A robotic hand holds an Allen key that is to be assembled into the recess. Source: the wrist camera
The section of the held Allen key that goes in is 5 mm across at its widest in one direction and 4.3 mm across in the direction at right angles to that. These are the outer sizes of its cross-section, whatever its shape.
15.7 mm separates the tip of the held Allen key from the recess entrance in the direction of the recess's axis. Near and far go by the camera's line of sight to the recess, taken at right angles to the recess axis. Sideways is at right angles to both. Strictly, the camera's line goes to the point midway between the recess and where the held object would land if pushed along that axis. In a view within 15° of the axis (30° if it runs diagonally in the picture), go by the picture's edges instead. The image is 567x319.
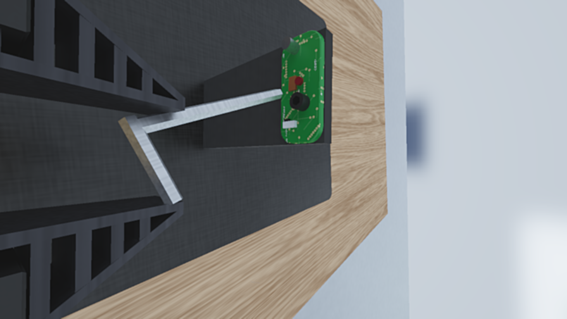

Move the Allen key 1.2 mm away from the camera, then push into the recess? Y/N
No. Swing the Allen key's back end 19° up in the image and 12° away from the camera, pivoting on its tip. Turn it 17° clockwise, as seen from its back end. Then make that move, and push it straight in.
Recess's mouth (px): [296, 100]
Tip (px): [278, 93]
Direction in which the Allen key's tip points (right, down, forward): [0.58, -0.36, 0.73]
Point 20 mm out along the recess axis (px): [271, 91]
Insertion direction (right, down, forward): [0.65, 0.01, 0.76]
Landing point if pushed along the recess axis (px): [297, 100]
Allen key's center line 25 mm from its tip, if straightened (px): [238, 79]
